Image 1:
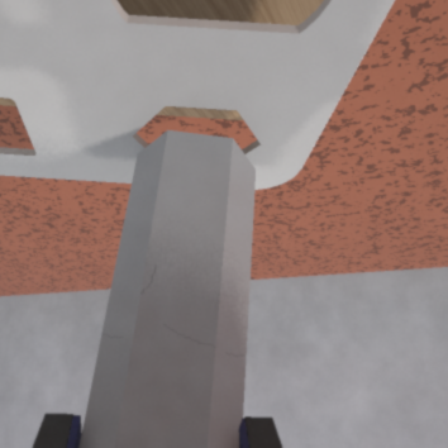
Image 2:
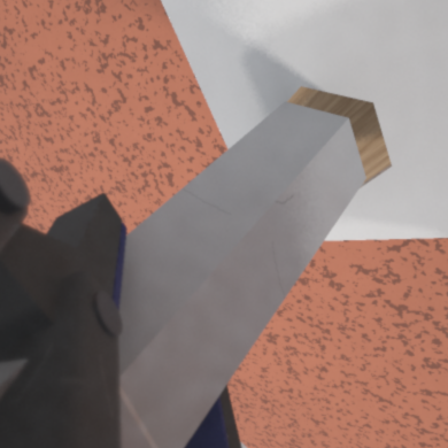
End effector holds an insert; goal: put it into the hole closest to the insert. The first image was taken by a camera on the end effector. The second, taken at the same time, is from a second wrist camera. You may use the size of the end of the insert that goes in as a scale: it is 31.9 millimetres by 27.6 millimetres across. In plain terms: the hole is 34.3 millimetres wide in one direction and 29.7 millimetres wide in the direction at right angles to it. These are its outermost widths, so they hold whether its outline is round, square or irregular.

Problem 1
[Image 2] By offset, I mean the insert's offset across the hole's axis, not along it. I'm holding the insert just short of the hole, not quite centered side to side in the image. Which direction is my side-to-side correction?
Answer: Rightward.
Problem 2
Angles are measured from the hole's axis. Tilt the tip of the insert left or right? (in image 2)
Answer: Left
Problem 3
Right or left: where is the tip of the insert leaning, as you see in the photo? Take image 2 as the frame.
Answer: right
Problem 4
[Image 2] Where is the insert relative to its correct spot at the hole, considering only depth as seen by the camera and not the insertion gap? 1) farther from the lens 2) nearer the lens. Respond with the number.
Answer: 1
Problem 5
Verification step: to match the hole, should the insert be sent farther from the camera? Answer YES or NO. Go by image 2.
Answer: NO
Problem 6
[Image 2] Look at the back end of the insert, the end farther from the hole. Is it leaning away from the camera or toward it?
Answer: Toward it
